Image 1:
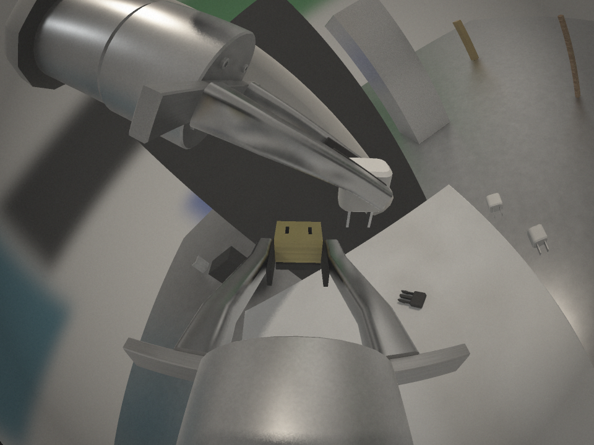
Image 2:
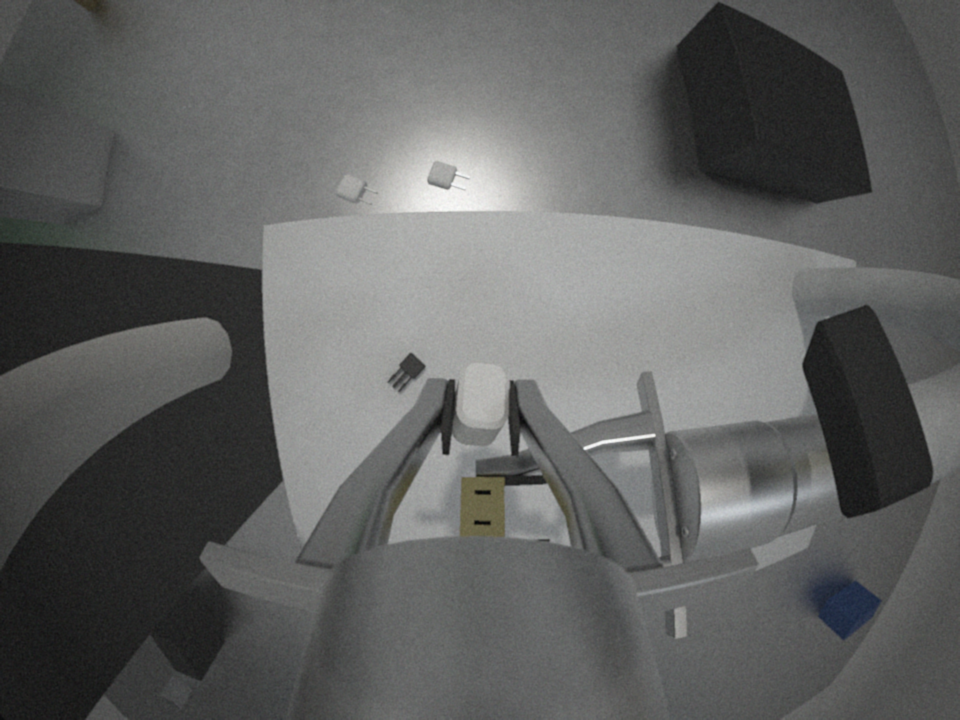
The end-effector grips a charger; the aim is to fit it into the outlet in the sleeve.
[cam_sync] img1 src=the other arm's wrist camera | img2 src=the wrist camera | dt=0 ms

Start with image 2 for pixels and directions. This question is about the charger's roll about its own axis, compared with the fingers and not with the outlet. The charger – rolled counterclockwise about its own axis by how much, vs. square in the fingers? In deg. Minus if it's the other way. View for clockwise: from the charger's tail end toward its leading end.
-3

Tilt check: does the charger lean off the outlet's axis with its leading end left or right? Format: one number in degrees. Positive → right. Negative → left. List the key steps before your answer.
Leading end at [470, 428]
30 mm back along its center line: [480, 402]
If it were straight, that would be at [468, 398]
The difference has a component of 12.1 px right
At about 2.77 px/mm, that's 12.1 / 2.77 = 4.4 mm
Its tail end leans asin(4.4 / 30) = 8° that way, so its leading end points left
=> -8

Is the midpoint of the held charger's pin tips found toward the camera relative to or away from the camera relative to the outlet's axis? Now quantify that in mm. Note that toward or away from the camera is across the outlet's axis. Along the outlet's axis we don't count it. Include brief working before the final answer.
Image 2: leading end at [470, 428], outlet at [482, 507]
Image 1: leading end at [357, 224], outlet at [298, 230]
Let g be the gap along the axis, d the offset away from image 2's camera, and s the offset to the right in image 2
s ≈ -4.2 mm
In image 2 it looks 33.7 mm out along the axis: 0.17 g + 0.98 d + 0.08 s = 33.7
In image 1 it looks 4.1 mm out along the axis: 0.81 g + 0.03 d - 0.58 s = 4.1
Solving: g = 0.8 mm, d = 34.6 mm
=> Away, 34.6 mm

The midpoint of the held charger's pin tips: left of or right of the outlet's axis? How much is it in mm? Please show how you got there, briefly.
Leading end at [470, 428], outlet at [482, 507]
Gap along the axis ≈ 0.8 mm
Pushed straight in, it lands at [470, 429]
Its miss has a component of 10.1 px left
Scale that way ≈ 2.4 px/mm
Offset = 10.1 / 2.4 = 4.2 mm
=> Left, 4.2 mm

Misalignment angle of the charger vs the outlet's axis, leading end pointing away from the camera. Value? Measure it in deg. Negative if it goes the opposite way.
3
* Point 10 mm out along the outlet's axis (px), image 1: [298, 215]
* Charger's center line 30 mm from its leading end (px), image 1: [364, 180]
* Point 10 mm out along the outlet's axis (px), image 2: [482, 503]
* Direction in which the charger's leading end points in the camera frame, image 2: [-0.17, 0.50, 0.85]
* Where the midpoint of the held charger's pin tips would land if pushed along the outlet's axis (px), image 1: [356, 225]
